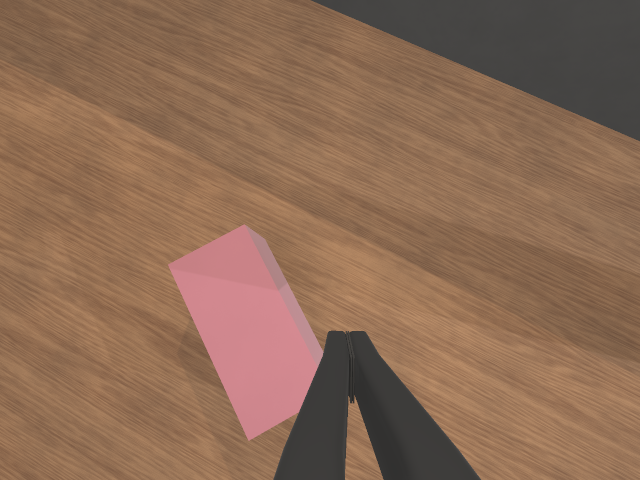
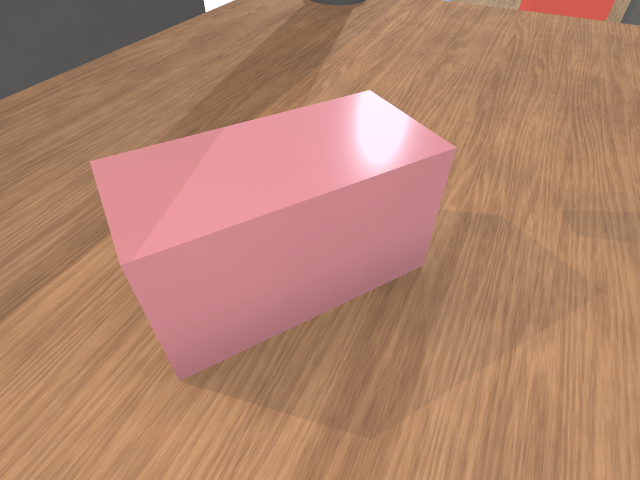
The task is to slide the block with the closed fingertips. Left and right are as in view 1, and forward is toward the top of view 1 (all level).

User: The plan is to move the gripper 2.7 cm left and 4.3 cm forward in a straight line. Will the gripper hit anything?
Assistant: No
